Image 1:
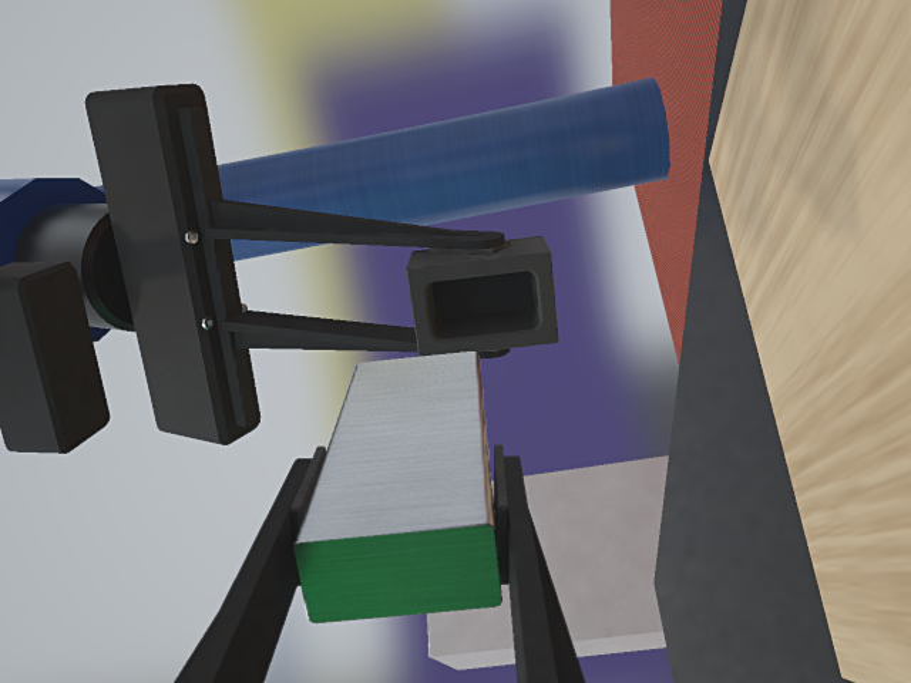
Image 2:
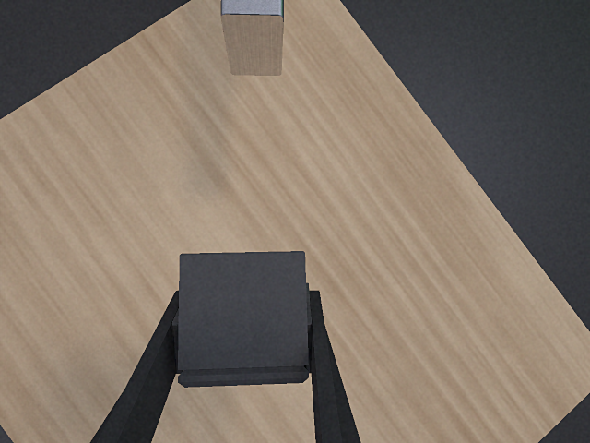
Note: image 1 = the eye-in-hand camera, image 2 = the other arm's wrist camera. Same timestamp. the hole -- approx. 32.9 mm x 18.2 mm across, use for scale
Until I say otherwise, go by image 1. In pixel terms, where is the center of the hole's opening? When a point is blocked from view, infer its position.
(483, 306)

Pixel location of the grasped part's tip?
(420, 385)

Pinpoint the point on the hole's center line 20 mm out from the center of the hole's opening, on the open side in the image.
(484, 325)

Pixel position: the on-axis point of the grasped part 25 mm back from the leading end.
(415, 431)

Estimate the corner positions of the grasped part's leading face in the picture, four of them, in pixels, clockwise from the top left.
(354, 363), (478, 350), (484, 407), (364, 419)

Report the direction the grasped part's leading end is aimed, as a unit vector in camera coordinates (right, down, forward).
[0.00, -0.32, 0.95]

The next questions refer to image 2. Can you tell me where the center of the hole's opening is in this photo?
(246, 260)

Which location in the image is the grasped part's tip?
(254, 48)

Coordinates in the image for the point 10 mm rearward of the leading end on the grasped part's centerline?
(254, 13)

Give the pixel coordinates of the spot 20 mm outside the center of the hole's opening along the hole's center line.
(245, 188)

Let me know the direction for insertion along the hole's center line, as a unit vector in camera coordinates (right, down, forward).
[0.03, 0.98, -0.17]

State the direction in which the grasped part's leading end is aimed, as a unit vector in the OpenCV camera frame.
[0.00, 0.98, -0.19]

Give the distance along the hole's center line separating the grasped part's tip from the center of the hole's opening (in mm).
52.8 mm

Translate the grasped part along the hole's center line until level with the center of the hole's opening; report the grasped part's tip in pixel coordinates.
(257, 254)

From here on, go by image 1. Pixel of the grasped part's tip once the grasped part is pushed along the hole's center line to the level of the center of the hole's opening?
(430, 322)

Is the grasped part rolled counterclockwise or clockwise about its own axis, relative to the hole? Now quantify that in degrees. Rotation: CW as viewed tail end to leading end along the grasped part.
clockwise, 1°

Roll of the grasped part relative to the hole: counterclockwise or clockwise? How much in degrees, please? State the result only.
clockwise, 1°

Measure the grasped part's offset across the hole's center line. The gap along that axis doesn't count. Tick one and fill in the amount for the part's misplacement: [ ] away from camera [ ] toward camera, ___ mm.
Away from camera, 5.9 mm

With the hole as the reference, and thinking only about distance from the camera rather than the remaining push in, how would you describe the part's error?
Further from the camera than the target

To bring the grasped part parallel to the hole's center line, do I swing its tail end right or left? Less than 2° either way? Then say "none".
none

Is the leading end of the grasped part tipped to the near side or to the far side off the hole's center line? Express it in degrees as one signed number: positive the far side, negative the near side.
-1

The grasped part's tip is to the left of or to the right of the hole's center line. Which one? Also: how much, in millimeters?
left, 15.7 mm

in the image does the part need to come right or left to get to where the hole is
right

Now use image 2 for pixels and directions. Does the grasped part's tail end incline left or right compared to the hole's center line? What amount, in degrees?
right, 1°

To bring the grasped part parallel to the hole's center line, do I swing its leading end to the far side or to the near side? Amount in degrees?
far side, 1°
